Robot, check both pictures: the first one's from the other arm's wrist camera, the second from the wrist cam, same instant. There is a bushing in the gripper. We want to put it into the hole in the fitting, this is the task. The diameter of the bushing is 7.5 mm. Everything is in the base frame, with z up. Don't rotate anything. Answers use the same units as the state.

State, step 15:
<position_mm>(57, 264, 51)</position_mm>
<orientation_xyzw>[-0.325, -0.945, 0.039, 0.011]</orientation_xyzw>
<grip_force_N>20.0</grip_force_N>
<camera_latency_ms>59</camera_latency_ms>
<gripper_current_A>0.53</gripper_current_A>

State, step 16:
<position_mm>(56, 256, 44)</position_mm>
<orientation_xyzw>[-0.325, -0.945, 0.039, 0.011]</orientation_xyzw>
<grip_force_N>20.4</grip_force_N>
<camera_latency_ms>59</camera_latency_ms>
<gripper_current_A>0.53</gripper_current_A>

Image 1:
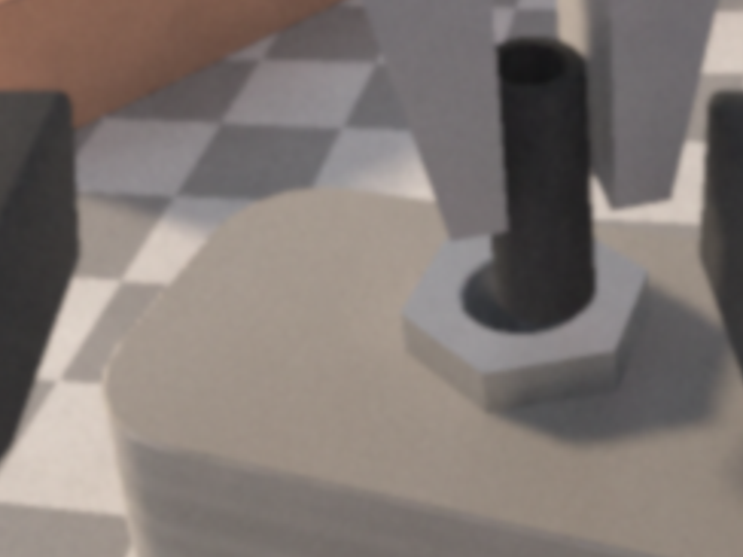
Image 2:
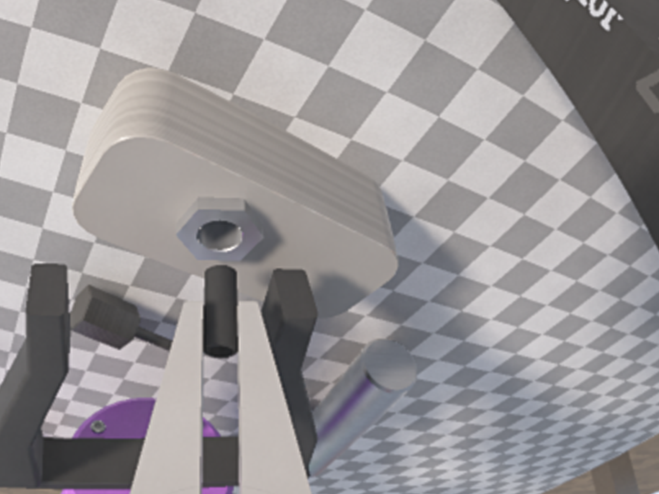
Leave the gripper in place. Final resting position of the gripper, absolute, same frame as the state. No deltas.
(56, 256, 44)

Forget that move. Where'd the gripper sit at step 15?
(57, 264, 51)

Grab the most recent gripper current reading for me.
0.53 A

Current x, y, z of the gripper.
(56, 256, 44)
